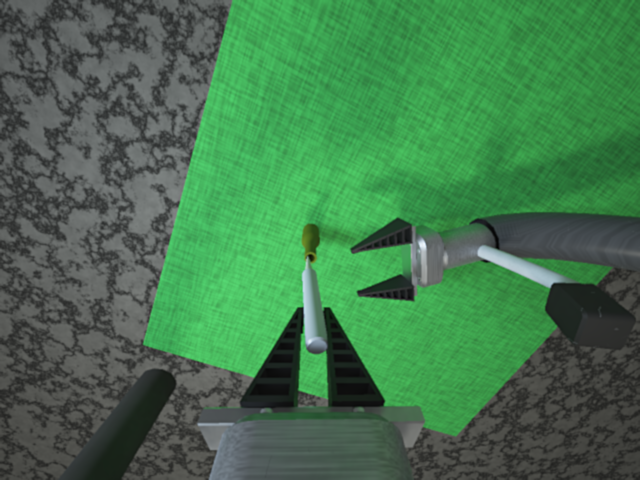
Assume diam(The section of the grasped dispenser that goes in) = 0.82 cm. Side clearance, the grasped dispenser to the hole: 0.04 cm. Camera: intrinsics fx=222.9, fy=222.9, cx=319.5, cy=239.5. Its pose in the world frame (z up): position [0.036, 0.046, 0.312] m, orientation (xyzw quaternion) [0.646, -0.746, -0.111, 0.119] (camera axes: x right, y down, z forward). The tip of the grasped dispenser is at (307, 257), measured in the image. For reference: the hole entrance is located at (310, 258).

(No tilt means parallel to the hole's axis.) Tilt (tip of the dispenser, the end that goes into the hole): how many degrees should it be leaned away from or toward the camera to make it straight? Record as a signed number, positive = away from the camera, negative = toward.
2°

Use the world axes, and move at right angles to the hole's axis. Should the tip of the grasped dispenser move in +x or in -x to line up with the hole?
-x

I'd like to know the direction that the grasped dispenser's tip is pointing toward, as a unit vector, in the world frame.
[0.05, 0.06, -1.00]

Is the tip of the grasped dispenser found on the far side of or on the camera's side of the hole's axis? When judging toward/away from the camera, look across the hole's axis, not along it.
Camera's side

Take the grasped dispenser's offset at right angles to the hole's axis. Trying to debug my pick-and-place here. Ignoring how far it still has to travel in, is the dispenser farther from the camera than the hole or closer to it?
Closer

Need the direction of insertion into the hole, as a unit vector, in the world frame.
[0.00, 0.00, -1.00]

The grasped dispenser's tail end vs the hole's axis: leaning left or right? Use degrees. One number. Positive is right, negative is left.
4

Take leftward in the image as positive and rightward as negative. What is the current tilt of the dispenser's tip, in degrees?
4°
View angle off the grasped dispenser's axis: 25 degrees
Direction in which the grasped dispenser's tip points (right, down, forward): [-0.10, -0.36, 0.93]

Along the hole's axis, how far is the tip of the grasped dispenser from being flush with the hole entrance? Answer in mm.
Can't tell exactly from this far: about 0 to 11 mm. A closer look would help.
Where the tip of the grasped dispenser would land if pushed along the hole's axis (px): (307, 254)
